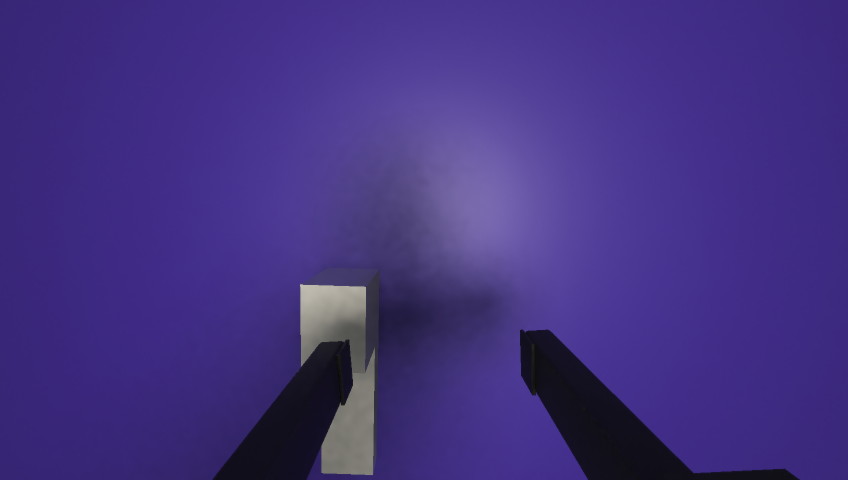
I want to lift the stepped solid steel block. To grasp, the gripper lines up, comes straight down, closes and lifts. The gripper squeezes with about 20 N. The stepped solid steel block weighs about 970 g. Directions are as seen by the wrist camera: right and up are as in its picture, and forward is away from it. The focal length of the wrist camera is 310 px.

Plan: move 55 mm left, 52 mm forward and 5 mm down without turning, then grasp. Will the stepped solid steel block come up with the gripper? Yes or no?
Yes

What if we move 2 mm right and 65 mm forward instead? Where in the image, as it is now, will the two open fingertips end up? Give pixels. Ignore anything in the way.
[378, 321] and [490, 315]

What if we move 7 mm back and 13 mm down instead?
[347, 401] and [525, 392]

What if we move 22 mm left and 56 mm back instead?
[205, 454] and [501, 439]

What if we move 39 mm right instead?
[443, 361] and [613, 352]
